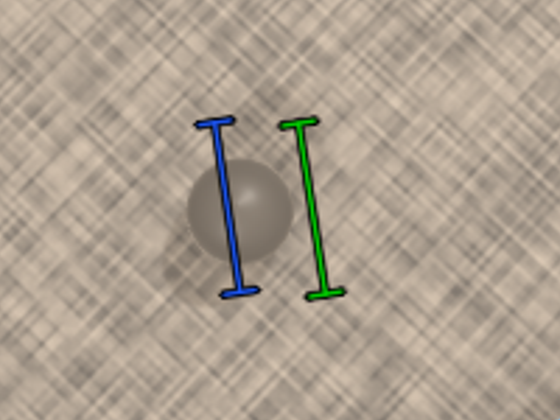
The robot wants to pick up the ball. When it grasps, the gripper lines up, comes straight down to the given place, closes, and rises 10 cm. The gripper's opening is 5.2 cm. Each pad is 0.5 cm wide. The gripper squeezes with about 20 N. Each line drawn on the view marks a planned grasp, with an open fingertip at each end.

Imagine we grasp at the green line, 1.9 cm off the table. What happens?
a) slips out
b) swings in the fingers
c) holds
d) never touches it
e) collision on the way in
d
